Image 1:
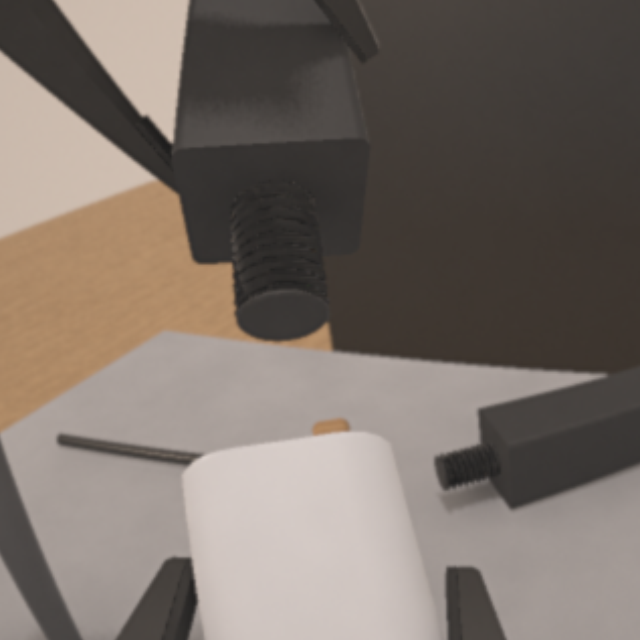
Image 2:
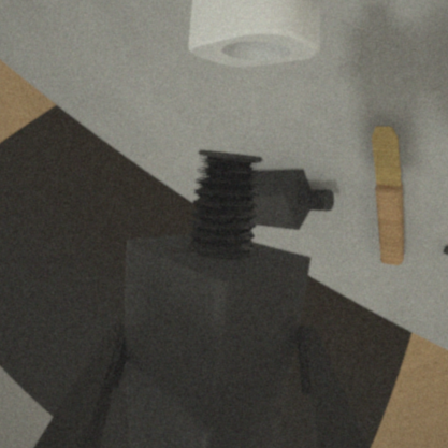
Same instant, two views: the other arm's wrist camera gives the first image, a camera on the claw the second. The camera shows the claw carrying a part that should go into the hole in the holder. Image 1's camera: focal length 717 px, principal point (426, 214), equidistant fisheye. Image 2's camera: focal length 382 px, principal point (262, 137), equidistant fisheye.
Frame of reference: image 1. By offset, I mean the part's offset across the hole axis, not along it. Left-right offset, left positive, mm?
-4.5 mm
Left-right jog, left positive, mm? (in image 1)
4.5 mm
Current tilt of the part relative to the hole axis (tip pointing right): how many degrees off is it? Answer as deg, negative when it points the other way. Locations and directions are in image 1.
-4
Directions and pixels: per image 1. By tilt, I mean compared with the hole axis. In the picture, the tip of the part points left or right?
left
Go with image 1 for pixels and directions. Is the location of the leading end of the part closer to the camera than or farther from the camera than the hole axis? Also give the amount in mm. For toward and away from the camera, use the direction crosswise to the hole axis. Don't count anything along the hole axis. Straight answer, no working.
Closer, 2.5 mm
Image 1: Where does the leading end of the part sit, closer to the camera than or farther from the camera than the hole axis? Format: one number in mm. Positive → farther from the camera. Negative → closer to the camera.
-2.5
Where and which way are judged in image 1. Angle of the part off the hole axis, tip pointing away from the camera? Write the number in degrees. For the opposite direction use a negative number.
3
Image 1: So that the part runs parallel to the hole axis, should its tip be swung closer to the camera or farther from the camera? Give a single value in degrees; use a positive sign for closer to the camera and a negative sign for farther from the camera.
3
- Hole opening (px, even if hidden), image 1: (280, 471)
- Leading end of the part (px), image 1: (283, 320)
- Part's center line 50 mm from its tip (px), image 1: (266, 106)
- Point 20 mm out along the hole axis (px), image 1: (261, 356)
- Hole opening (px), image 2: (256, 51)
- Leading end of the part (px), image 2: (230, 153)
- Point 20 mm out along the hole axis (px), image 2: (253, 134)
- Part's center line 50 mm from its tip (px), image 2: (210, 347)
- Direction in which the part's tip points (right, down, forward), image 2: [0.11, -0.99, 0.06]
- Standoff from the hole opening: 24.6 mm
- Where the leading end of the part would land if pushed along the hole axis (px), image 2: (235, 51)
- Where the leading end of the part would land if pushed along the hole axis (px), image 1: (309, 460)
